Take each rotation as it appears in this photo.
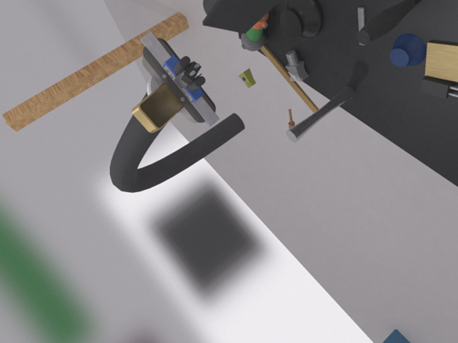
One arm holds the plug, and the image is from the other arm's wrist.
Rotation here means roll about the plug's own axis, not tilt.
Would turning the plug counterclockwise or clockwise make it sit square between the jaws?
Clockwise
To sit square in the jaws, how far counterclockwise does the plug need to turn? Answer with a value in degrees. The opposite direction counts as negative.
-18
